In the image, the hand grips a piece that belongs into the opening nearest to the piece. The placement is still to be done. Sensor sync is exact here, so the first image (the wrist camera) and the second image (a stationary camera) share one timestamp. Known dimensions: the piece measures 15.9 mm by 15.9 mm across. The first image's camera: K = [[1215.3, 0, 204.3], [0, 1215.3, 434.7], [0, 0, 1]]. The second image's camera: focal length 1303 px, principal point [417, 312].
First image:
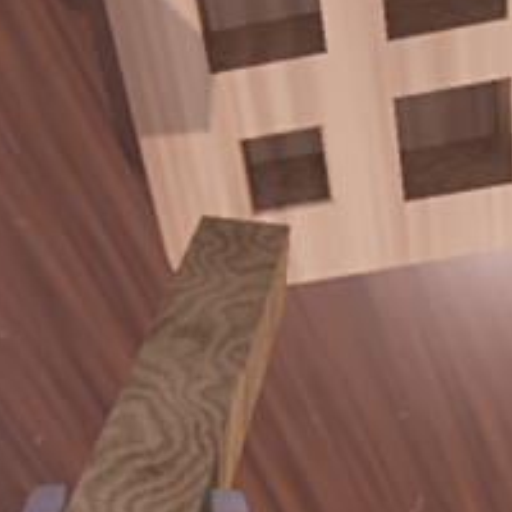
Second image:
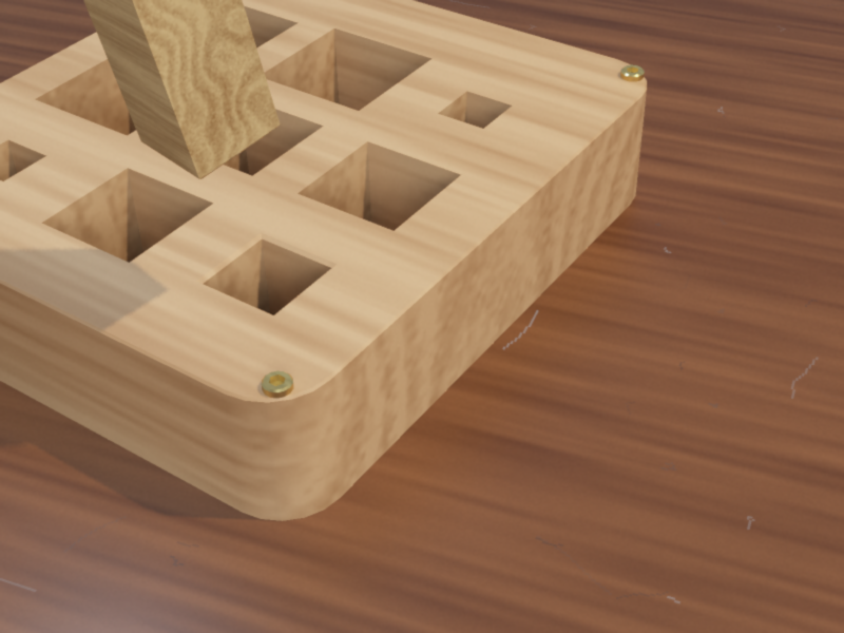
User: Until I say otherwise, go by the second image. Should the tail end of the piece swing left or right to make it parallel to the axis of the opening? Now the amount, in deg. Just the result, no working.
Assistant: right, 10 degrees

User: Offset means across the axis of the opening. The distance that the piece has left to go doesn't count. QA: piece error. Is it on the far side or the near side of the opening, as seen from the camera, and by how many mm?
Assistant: Near side, 6.5 mm

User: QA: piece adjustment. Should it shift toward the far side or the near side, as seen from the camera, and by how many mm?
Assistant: Far side, 6.5 mm

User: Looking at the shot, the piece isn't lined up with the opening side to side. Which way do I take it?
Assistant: Right

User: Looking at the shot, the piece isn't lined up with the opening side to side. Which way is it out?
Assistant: Left

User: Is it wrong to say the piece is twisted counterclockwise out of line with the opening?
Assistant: Yes
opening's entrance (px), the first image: [286, 171]
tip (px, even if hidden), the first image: [244, 257]
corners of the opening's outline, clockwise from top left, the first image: [240, 141], [321, 126], [331, 200], [253, 213]
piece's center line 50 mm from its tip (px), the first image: [187, 413]
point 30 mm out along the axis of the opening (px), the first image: [293, 243]
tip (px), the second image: [211, 137]
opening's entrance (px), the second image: [267, 272]
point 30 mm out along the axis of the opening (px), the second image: [250, 124]
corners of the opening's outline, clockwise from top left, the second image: [201, 280], [261, 235], [331, 264], [273, 312]
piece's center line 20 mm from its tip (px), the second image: [173, 29]
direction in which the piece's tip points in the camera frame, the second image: [0.17, 0.69, 0.70]
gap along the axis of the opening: 0.0321 m
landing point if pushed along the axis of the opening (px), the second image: [233, 299]
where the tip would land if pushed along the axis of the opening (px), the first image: [242, 179]
